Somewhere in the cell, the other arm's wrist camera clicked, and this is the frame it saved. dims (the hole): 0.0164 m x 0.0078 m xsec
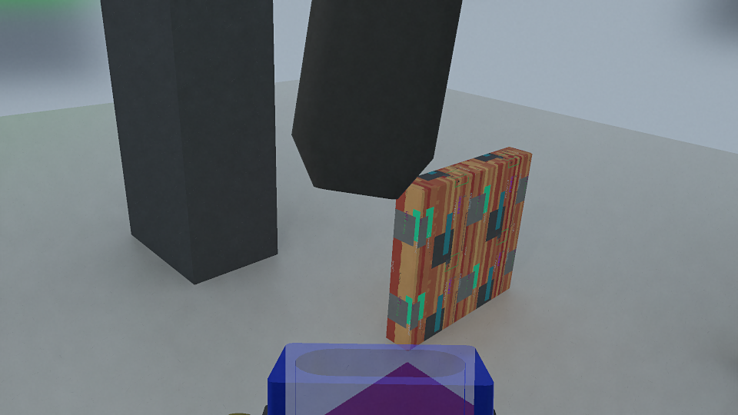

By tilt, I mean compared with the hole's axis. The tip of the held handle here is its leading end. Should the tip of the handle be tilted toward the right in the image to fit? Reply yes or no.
yes

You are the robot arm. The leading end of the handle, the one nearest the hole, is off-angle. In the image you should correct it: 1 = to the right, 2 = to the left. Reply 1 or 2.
1

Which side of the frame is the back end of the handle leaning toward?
Right

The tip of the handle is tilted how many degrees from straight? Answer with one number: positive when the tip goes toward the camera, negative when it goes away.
-4°

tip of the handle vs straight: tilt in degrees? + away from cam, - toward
+4°

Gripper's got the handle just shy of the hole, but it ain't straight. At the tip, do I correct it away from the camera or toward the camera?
Toward

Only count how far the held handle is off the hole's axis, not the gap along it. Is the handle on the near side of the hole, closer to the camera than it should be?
Yes

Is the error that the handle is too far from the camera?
No

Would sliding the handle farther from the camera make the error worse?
No

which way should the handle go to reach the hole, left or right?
right

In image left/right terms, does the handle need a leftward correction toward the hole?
No
